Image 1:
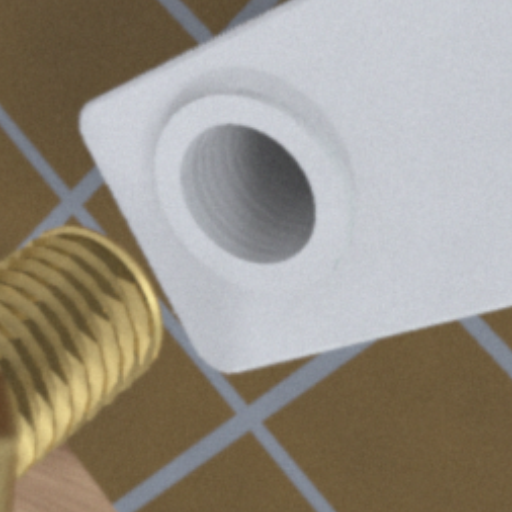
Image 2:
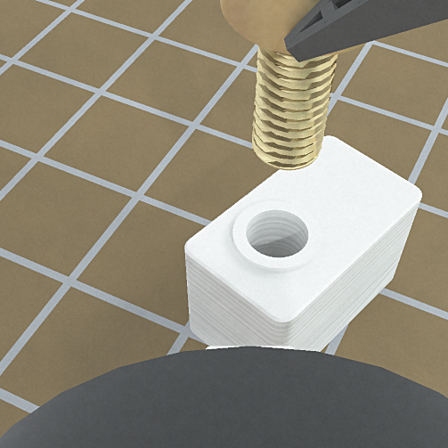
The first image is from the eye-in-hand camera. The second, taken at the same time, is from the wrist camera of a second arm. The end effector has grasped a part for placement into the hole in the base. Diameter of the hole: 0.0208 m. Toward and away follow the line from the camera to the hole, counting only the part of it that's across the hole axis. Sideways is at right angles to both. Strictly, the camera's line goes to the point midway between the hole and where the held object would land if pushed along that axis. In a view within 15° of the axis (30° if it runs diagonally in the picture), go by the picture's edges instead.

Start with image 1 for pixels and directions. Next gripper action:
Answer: It's lined up and straight, so slide it straight in.
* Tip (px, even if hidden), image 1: (96, 297)
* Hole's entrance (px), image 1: (245, 194)
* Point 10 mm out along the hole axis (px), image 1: (209, 219)
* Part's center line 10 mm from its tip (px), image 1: (47, 334)
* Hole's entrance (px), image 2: (277, 233)
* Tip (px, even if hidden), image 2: (286, 146)
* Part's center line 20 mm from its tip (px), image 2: (293, 88)
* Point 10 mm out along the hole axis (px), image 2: (279, 212)
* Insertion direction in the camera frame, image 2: [-0.04, 0.56, 0.83]
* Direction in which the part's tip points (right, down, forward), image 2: [-0.04, 0.52, 0.85]
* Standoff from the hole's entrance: 37 mm
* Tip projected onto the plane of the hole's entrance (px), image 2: (276, 233)
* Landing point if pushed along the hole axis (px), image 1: (244, 193)
